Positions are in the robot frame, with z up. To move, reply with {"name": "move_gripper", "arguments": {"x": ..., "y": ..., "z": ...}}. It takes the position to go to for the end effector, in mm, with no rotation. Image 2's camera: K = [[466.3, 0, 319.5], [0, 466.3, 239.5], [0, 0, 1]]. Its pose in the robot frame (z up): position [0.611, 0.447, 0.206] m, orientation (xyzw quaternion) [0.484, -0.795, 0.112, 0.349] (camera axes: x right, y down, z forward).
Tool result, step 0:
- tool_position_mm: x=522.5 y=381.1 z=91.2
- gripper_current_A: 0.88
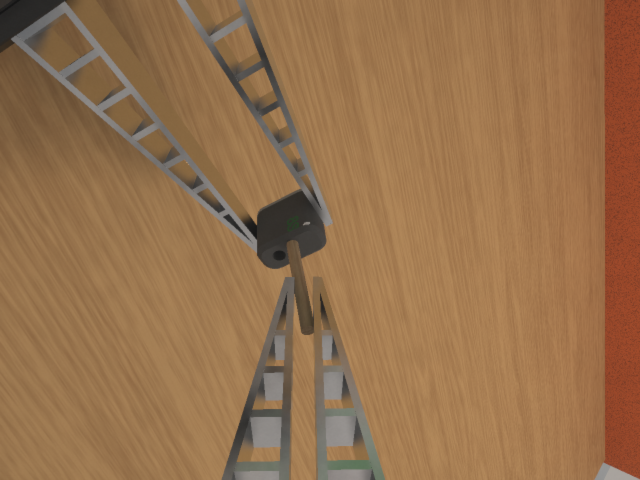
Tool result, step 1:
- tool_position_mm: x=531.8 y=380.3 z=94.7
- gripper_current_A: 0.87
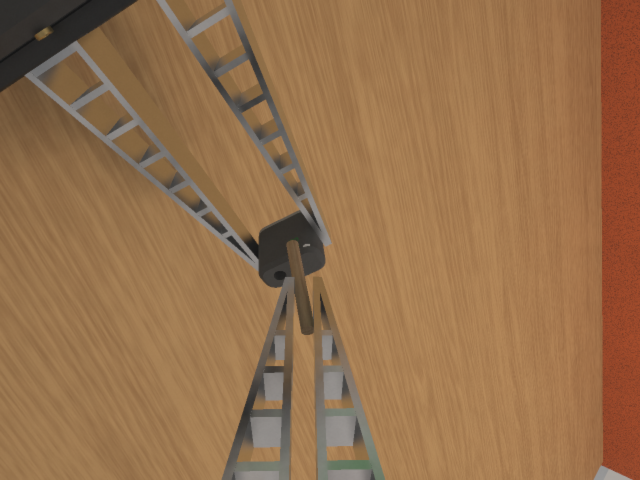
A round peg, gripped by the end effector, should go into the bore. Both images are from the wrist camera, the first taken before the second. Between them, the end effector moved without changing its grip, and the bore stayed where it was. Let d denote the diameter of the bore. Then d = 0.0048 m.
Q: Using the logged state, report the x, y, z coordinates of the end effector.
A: x=531.8 y=380.3 z=94.7
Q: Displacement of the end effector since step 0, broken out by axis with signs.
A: x=9.3 y=-0.8 z=3.5
